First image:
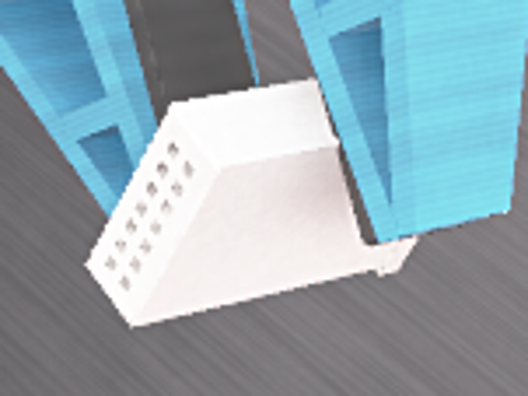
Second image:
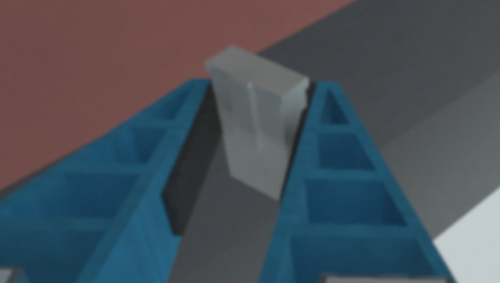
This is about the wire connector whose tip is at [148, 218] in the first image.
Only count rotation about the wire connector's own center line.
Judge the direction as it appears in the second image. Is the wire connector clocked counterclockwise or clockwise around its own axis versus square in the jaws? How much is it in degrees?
32 deg clockwise

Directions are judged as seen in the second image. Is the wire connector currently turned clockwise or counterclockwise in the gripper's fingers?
clockwise

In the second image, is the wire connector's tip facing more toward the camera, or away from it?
away

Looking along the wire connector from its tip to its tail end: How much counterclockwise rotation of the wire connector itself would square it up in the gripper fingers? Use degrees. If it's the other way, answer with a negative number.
-32

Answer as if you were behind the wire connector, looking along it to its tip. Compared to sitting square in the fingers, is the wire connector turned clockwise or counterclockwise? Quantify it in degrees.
32 deg clockwise
